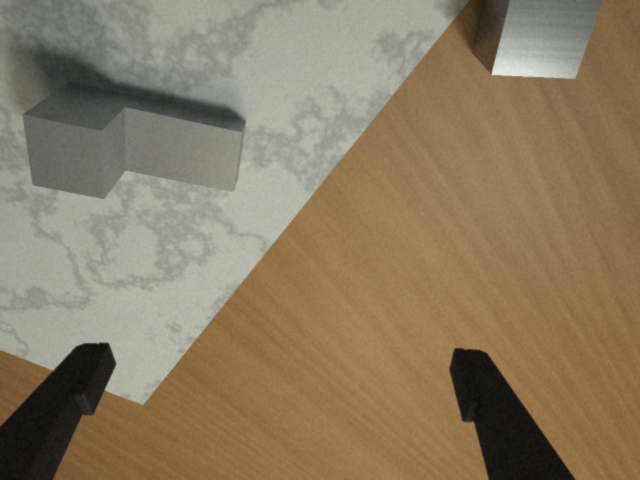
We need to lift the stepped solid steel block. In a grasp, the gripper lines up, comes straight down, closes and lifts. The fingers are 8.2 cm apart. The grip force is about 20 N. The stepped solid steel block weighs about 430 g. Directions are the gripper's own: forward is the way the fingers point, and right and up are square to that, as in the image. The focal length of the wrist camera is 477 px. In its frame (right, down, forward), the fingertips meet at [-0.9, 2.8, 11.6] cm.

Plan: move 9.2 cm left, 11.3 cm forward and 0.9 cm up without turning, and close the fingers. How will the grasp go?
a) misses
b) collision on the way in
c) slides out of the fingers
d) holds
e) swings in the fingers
d
